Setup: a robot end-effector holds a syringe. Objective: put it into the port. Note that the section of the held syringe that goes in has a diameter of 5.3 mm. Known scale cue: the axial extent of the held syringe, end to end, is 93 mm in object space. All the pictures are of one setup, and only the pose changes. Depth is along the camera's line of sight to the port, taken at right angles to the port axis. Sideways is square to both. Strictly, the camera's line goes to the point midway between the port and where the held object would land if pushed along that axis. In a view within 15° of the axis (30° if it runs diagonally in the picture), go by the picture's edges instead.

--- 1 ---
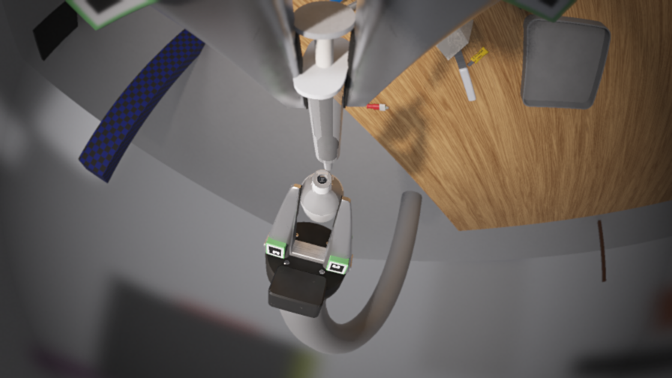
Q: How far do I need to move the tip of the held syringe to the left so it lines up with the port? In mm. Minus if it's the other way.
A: 3.0
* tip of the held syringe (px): x=328, y=167

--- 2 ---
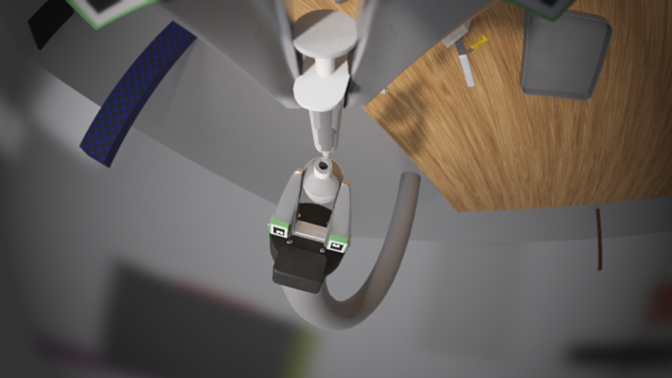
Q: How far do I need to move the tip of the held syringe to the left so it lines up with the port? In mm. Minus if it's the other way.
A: 1.3
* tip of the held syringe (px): x=326, y=153

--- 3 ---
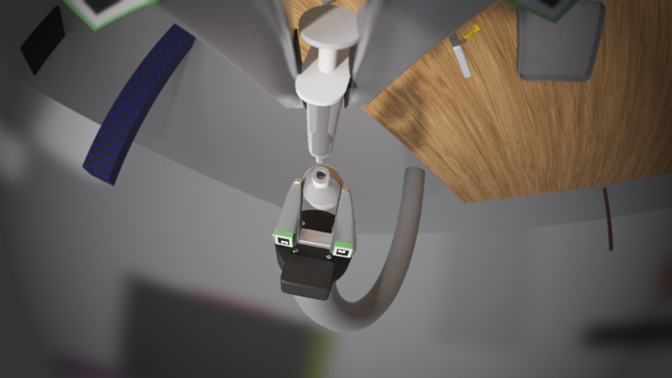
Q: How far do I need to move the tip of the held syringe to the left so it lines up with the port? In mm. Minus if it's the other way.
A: 0.2
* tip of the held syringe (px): x=319, y=159

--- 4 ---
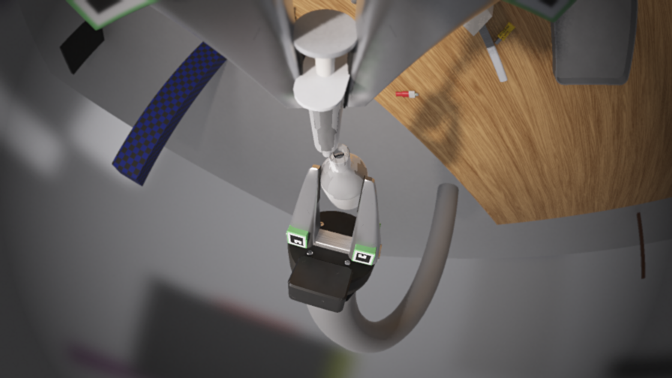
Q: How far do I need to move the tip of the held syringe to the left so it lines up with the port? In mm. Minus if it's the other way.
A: -6.3
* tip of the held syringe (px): x=326, y=153

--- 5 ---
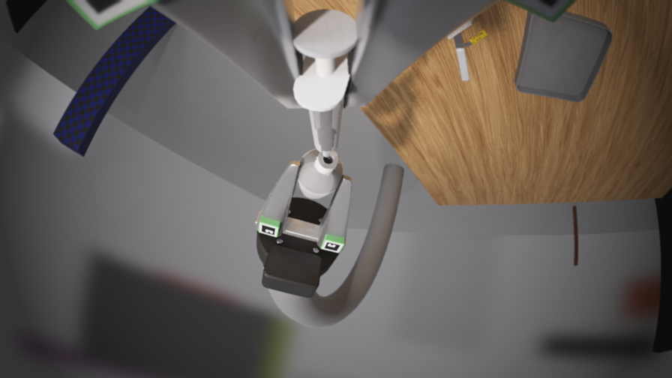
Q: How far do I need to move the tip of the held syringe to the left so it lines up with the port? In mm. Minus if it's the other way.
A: -1.7
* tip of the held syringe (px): x=326, y=153

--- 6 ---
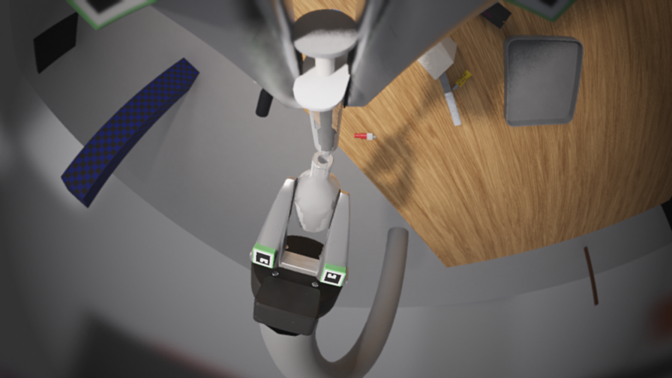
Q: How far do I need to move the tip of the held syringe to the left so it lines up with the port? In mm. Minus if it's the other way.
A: 1.4
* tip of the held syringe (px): x=326, y=153

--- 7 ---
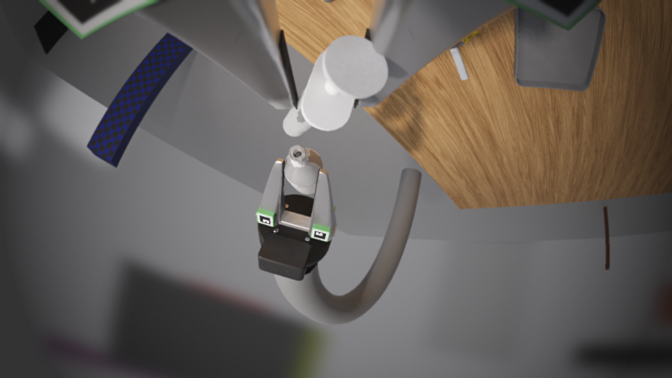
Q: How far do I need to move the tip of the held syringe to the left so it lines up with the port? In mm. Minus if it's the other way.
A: 0.9
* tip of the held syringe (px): x=289, y=130

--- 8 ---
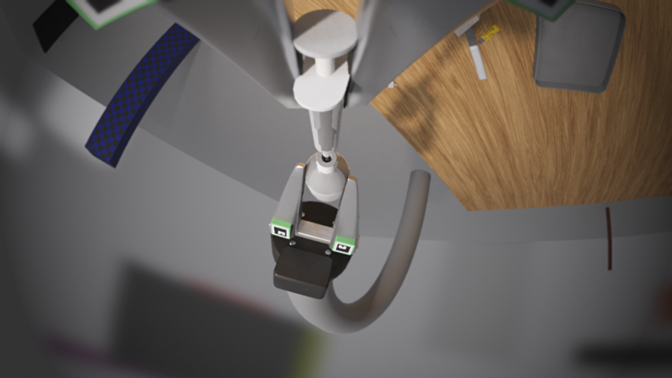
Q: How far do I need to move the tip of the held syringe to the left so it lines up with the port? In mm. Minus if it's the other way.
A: 0.0
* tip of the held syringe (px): x=326, y=153
